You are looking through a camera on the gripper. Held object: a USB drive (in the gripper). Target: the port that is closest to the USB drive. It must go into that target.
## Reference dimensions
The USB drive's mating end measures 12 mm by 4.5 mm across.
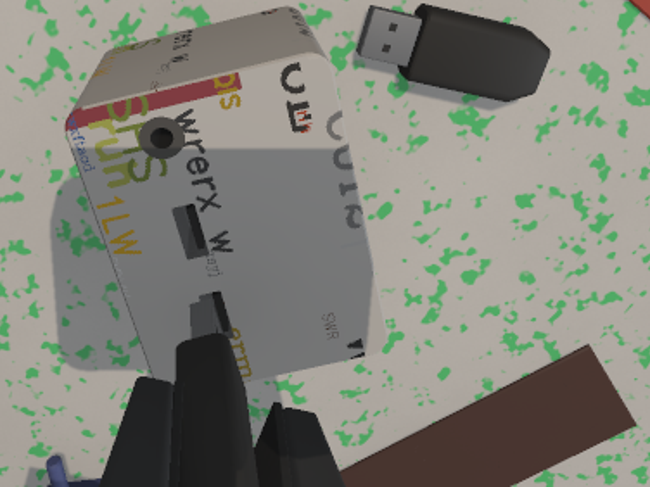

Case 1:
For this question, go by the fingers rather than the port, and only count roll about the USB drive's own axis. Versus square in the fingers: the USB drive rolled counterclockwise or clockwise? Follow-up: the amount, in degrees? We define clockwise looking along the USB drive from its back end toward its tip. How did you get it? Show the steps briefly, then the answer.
Across its tip, its midline runs from (196, 325) to (218, 319)
Square in the fingers, that would run from (196, 320) to (218, 324)
So it's rolled about 31° counterclockwise
Answer: counterclockwise, 31 deg
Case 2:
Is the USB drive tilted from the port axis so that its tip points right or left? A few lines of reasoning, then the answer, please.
Tip at (207, 322)
30 mm back along its center line: (218, 459)
If it were straight, that would be at (205, 449)
The difference has a component of 13.0 px right
At about 6.23 px/mm, that's 13.0 / 6.23 = 2.1 mm
Its back end leans asin(2.1 / 30) = 4° that way, so its tip points left
Answer: left
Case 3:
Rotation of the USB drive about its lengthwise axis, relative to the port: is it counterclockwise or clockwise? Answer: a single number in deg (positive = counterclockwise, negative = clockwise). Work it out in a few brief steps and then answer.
Across its tip, its midline runs from (196, 325) to (218, 319)
Matched to the port, that would run from (196, 325) to (218, 319)
So it's rolled about 0°
Answer: 0
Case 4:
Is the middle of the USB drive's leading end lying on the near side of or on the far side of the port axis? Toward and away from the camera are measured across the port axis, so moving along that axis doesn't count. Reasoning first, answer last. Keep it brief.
Tip at (207, 322), port at (216, 316)
Gap along the axis ≈ 3.3 mm
Pushed straight in, it lands at (207, 311)
Its miss has a component of 5.0 px to the near side
Scale that way ≈ 3.98 px/mm
Offset = 5.0 / 3.98 = 1.3 mm
Answer: near side
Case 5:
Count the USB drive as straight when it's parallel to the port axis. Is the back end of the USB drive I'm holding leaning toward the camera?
No.
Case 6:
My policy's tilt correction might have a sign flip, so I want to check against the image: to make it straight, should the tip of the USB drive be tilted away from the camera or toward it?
The tip should be tilted away from the camera.
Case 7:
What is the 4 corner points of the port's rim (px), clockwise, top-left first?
(198, 295), (220, 290), (234, 337), (213, 342)
